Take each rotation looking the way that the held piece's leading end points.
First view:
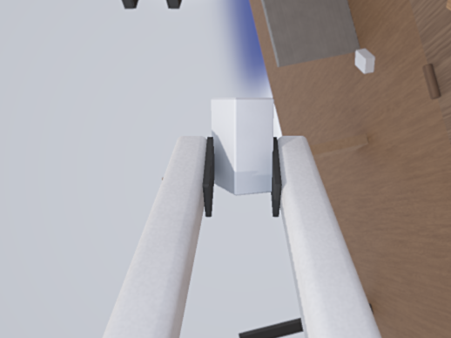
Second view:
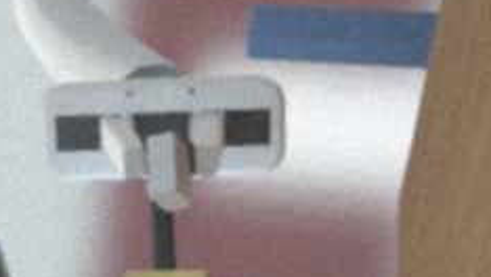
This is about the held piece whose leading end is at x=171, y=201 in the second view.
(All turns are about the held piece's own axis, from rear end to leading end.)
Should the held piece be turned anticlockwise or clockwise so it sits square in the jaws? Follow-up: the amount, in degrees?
24 degrees anticlockwise
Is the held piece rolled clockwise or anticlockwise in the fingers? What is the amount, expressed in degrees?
24 degrees clockwise
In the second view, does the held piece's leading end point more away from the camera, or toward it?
Toward
